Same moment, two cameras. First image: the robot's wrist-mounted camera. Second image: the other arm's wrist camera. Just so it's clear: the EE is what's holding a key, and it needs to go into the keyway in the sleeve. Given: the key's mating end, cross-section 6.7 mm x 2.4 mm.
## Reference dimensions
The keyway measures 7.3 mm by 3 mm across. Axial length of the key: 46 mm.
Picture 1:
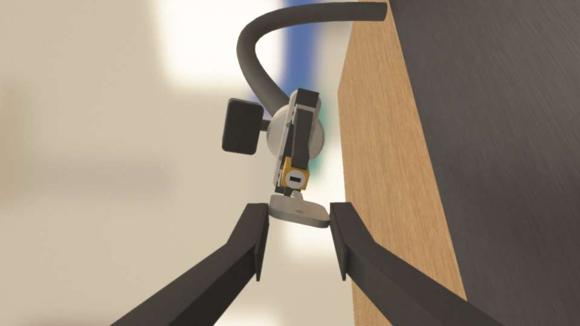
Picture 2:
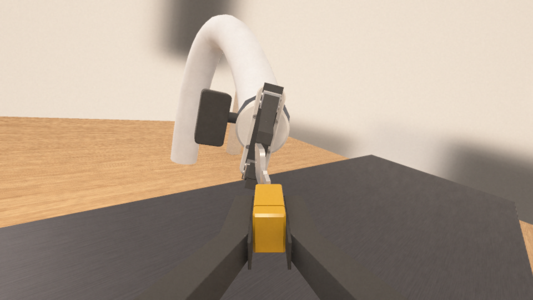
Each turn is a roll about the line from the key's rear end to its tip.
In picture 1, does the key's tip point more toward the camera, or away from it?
away
